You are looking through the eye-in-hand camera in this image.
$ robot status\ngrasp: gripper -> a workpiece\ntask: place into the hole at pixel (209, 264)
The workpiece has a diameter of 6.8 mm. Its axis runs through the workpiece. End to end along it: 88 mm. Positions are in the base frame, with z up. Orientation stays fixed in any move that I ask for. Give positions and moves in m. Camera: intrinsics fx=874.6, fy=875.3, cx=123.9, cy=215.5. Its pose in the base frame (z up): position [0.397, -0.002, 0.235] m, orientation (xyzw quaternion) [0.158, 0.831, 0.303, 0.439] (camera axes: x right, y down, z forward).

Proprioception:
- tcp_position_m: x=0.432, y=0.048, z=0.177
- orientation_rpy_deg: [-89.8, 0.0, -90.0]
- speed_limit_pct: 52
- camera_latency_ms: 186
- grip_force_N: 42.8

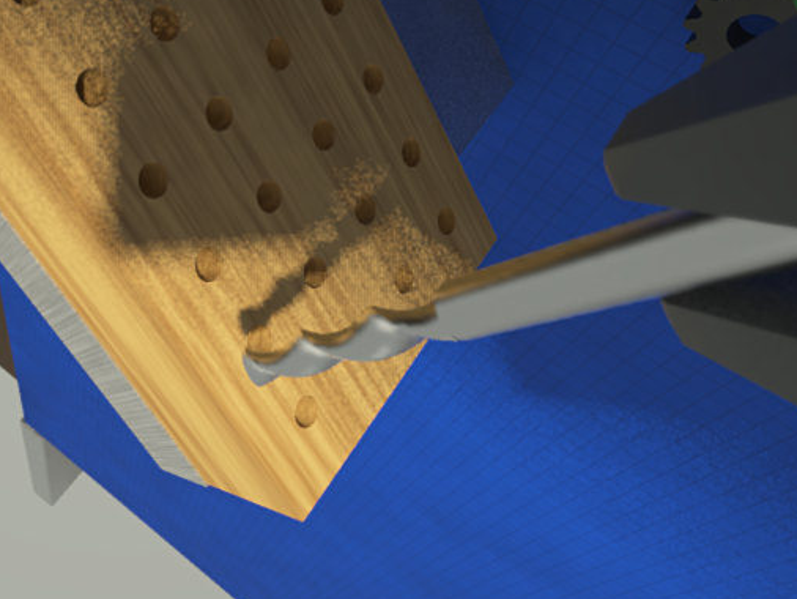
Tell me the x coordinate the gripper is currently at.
0.432 m

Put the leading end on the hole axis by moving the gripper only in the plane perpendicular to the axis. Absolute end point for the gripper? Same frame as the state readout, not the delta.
x=0.432, y=0.048, z=0.155

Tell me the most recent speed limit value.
52%
